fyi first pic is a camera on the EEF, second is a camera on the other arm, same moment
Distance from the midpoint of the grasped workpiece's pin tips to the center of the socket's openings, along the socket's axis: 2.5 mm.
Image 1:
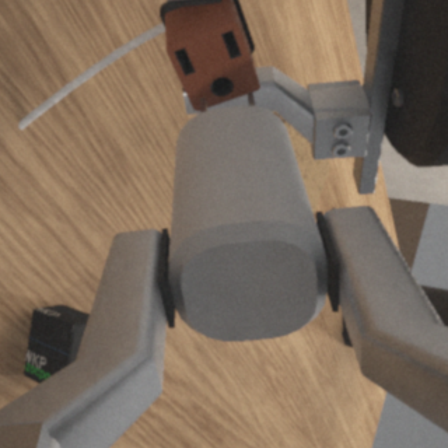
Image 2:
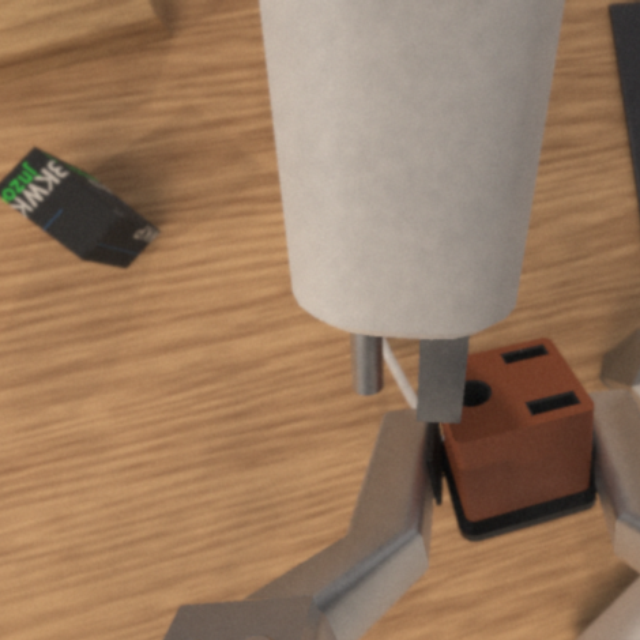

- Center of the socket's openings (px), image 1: (214, 69)
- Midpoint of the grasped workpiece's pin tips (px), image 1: (229, 121)
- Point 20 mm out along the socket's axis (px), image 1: (222, 115)
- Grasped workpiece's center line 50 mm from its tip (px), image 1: (243, 239)
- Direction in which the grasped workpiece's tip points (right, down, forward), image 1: [-0.01, -0.52, 0.85]
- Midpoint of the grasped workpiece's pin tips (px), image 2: (406, 390)
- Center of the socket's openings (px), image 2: (507, 384)
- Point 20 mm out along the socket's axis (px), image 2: (500, 274)
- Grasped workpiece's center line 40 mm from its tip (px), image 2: (414, 114)
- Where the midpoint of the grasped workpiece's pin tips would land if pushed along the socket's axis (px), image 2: (409, 401)
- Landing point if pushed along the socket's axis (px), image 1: (228, 115)

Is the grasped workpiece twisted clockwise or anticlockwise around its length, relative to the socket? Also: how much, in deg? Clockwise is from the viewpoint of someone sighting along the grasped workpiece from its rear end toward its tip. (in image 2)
Clockwise, 13 deg

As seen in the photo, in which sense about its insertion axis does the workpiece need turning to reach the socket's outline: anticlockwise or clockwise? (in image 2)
anticlockwise

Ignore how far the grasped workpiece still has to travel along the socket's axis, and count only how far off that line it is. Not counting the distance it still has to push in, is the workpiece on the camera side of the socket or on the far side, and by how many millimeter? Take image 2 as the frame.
On the camera side, 0.8 mm.

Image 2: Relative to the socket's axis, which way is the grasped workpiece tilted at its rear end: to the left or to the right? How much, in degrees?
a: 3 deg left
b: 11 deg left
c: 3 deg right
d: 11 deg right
d

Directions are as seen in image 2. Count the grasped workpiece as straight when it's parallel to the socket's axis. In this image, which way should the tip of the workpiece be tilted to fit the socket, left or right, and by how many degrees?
Right, 11 degrees
